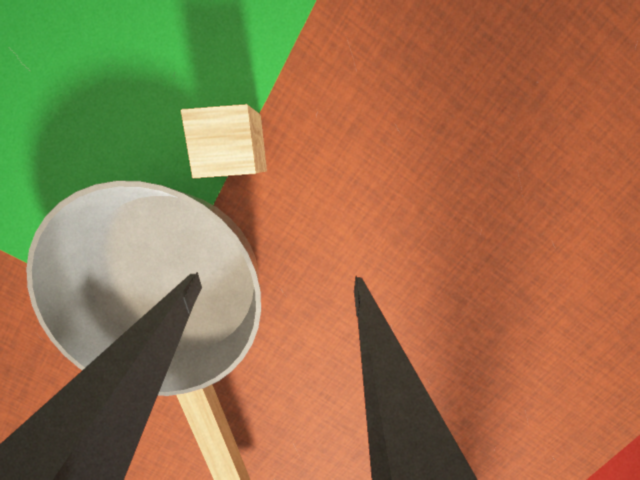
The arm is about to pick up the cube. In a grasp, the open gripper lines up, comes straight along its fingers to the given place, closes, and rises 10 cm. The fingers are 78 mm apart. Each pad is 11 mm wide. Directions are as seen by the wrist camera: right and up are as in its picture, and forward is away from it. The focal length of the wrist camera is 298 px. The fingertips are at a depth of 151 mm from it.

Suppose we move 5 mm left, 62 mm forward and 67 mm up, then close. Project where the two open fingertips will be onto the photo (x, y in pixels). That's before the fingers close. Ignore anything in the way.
(228, 173) and (337, 176)

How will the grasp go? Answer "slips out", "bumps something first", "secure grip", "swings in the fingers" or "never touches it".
bumps something first

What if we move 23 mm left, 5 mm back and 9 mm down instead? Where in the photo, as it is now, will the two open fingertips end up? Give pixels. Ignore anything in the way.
(147, 299) and (307, 303)

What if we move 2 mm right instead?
(203, 279) and (357, 283)

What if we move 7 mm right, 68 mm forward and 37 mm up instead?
(247, 216) and (353, 219)

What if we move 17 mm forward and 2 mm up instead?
(212, 272) and (350, 275)
